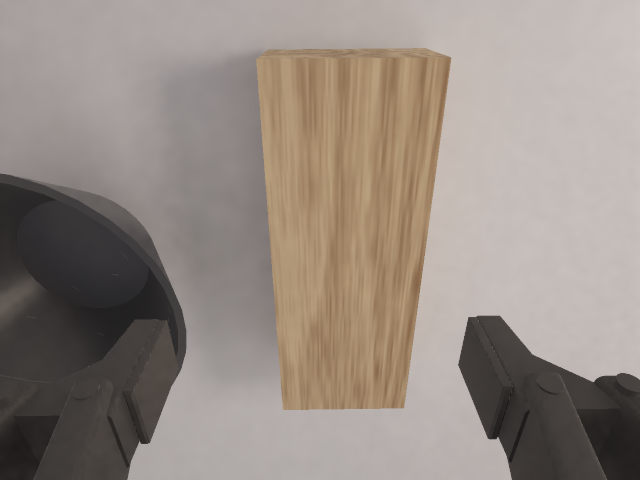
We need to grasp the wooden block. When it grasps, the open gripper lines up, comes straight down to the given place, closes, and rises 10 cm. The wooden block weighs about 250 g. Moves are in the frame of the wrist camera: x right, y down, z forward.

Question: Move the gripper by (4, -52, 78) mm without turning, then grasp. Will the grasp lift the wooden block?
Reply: No.

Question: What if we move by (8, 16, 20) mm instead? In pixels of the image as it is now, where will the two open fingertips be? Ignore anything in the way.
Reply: (223, 380) and (464, 378)

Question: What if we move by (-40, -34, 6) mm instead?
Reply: (29, 210) and (304, 207)

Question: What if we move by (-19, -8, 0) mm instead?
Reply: (96, 313) and (385, 310)

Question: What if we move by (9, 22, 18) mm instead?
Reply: (227, 403) and (473, 400)

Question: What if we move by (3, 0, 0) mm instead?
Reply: (185, 344) and (473, 340)

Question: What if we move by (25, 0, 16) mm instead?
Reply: (279, 329) and (530, 326)

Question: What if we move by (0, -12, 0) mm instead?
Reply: (171, 296) and (460, 293)

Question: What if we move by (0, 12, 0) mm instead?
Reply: (173, 390) and (462, 387)
